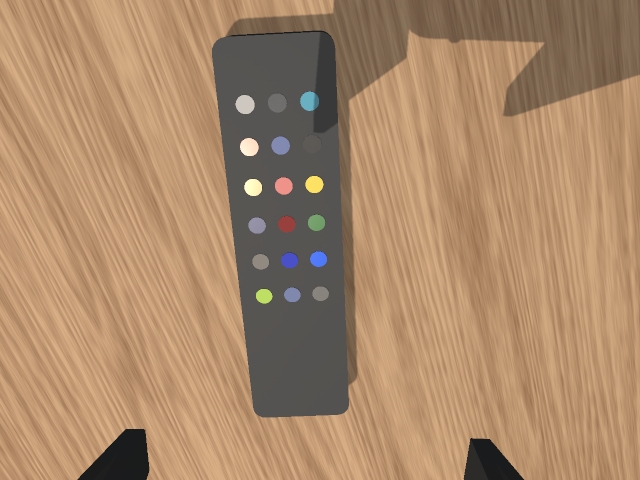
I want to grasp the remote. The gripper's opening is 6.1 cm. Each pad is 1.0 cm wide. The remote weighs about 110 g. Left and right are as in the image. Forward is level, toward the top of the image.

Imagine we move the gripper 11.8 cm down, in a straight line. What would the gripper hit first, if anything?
Nothing
